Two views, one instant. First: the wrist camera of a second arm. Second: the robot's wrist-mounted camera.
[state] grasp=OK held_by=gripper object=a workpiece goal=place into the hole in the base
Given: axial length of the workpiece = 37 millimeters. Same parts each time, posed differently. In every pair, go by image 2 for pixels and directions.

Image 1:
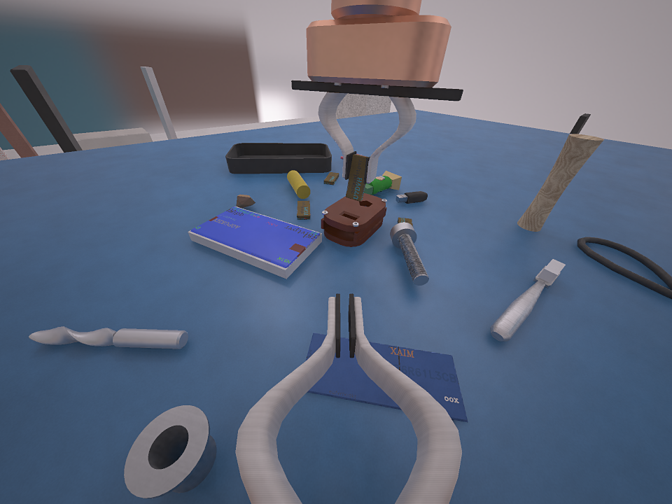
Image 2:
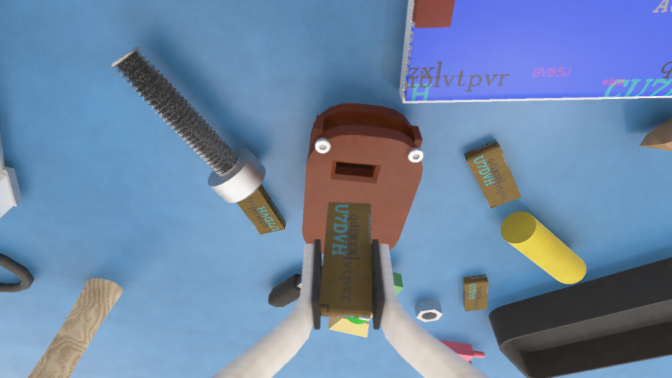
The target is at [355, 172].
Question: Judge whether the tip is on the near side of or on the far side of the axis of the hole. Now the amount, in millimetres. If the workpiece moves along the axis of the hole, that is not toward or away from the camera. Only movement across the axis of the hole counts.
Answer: 1.1 mm to the far side
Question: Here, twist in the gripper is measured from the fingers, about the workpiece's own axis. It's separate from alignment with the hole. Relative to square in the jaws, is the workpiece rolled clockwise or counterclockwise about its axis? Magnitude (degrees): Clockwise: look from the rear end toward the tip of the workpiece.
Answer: 0°
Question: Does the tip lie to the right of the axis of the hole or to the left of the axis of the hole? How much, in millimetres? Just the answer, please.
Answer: 2.5 mm left

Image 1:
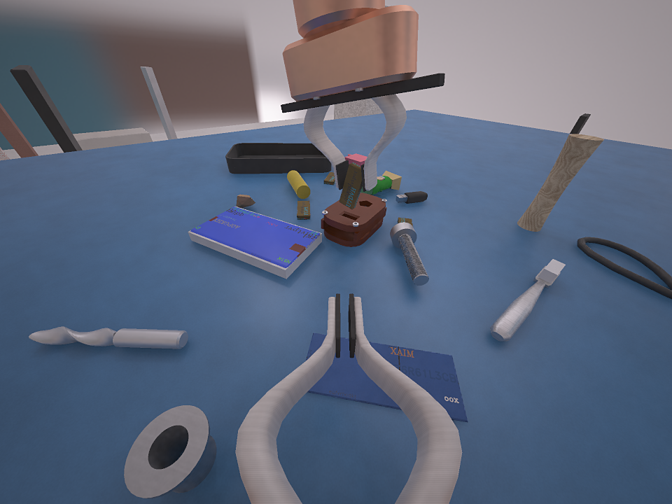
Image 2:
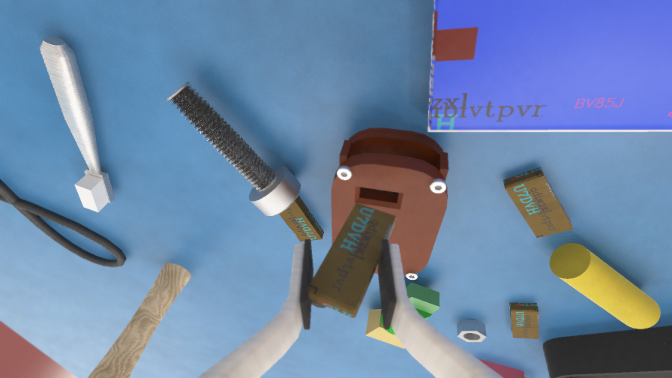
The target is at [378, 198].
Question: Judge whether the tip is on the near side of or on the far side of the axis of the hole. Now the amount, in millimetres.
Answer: 5.8 mm to the near side
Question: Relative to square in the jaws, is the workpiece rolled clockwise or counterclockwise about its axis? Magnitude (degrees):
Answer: 0°
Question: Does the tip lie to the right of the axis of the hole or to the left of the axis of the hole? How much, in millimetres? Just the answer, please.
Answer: 0.1 mm right

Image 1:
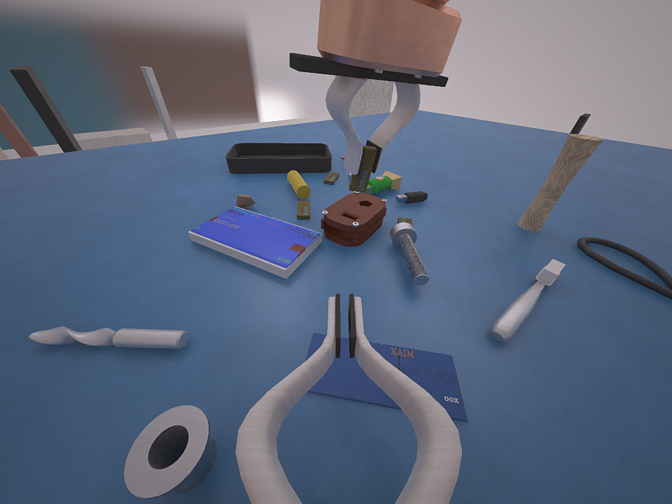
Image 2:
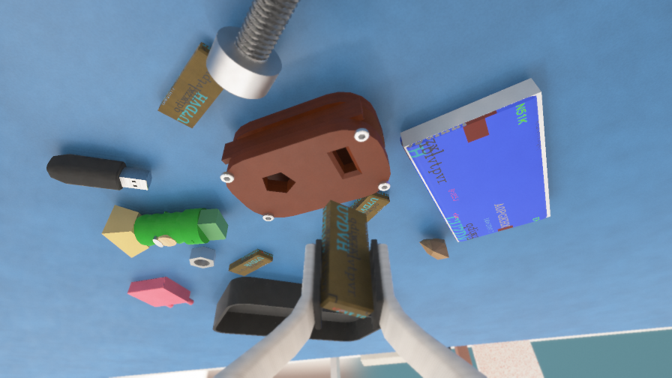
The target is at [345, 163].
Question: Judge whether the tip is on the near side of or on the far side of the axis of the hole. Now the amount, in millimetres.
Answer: 5.1 mm to the near side
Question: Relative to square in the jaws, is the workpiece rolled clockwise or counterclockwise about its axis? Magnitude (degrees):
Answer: 30° clockwise
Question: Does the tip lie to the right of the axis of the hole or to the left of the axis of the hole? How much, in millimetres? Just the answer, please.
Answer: 1.7 mm left

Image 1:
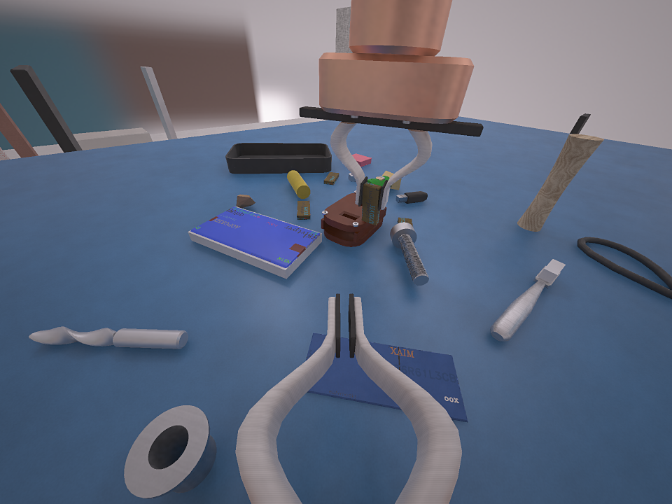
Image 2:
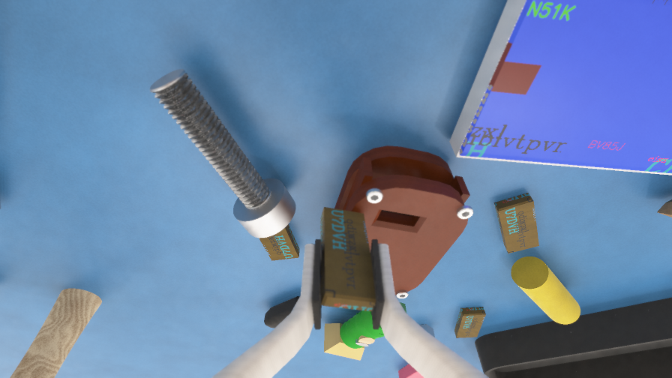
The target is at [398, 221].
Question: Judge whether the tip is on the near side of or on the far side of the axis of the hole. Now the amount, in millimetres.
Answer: 7.4 mm to the near side
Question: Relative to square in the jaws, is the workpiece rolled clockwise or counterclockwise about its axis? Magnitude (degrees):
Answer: 14° clockwise
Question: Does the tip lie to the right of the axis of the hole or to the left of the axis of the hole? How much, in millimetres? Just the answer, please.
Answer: 20.3 mm left

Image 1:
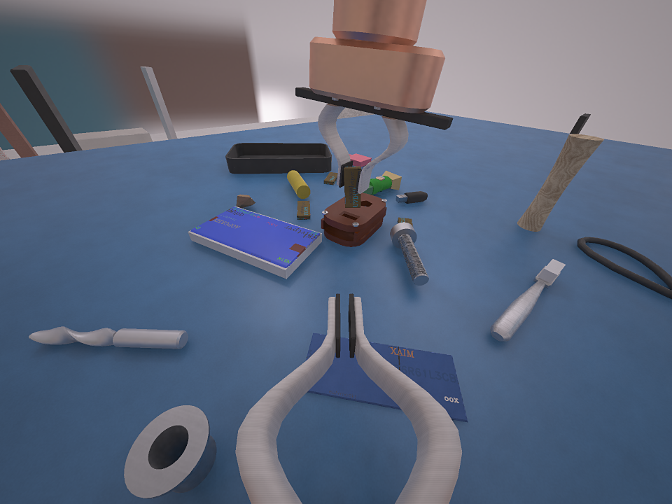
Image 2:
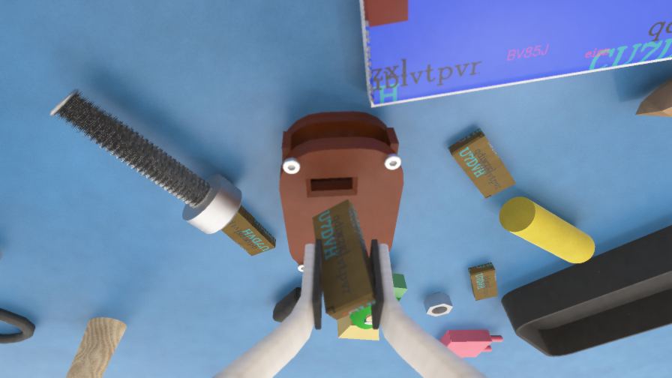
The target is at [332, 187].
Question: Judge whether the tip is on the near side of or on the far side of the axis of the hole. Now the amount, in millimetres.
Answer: 5.2 mm to the far side
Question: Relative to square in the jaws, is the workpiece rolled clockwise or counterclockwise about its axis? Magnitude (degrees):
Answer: 30° counterclockwise
